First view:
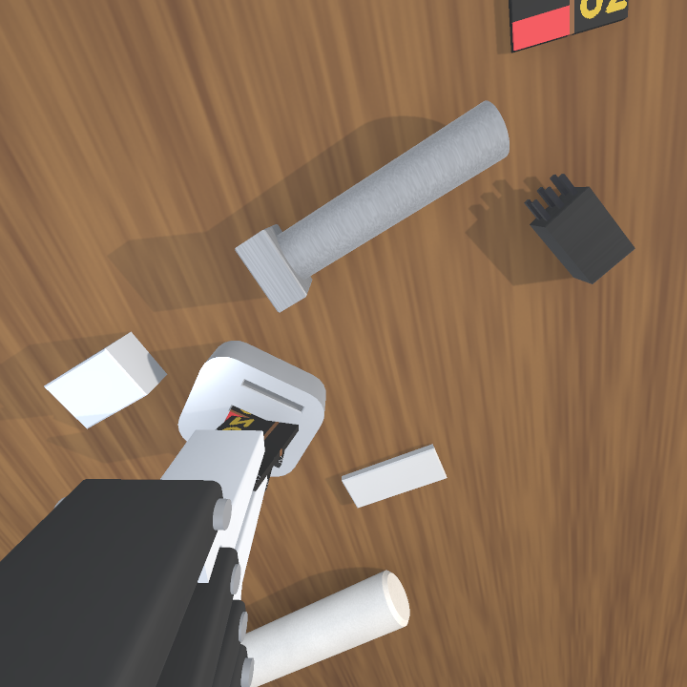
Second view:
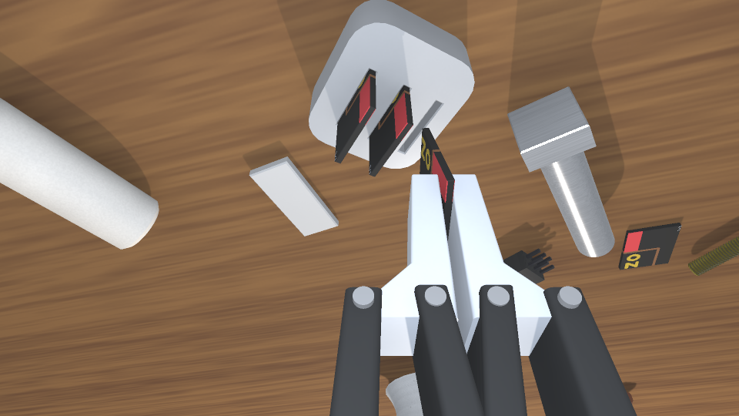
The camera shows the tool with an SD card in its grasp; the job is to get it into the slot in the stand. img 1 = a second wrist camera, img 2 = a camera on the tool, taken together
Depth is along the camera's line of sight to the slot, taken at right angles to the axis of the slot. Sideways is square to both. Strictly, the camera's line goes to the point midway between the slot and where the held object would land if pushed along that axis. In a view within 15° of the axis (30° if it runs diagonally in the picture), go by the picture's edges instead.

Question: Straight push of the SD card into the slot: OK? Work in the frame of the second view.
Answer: Not yet. Tilt the SD card's tail end 8 degrees left and 12 degrees away from the camera, pivoting on its leading end. Turn it 28 degrees clockwise, as seen from its tail end. Then slide it straight in.

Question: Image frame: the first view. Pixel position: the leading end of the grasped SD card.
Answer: (264, 422)

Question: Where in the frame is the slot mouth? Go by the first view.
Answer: (273, 396)

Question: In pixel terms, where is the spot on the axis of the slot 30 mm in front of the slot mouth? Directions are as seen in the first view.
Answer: (256, 446)

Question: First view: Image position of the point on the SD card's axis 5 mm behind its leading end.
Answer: (258, 429)

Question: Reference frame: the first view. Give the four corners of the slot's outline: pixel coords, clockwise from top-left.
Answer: (244, 380), (303, 407), (301, 412), (242, 385)

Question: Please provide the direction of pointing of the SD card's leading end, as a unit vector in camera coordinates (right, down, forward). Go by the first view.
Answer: [0.22, -0.29, 0.93]

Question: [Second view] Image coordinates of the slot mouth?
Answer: (419, 128)

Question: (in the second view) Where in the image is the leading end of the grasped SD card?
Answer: (423, 161)

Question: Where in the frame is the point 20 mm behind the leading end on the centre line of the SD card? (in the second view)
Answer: (437, 194)

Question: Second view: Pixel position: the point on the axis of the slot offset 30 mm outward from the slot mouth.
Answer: (426, 189)

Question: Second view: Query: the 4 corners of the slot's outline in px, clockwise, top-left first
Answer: (436, 101), (442, 104), (404, 153), (398, 150)

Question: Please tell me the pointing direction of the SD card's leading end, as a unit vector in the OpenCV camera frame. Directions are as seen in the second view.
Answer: [-0.10, -0.56, 0.82]

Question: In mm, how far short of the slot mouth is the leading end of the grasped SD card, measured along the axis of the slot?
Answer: 17 mm

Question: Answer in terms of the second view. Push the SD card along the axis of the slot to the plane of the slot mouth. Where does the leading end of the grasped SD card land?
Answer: (419, 128)

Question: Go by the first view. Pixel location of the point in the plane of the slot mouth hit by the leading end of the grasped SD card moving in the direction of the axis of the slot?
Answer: (273, 396)

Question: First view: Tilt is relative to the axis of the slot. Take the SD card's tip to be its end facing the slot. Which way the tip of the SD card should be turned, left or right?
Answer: It should be turned to the left.

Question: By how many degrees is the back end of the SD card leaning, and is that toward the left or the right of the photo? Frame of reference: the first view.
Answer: 14°, toward the left.
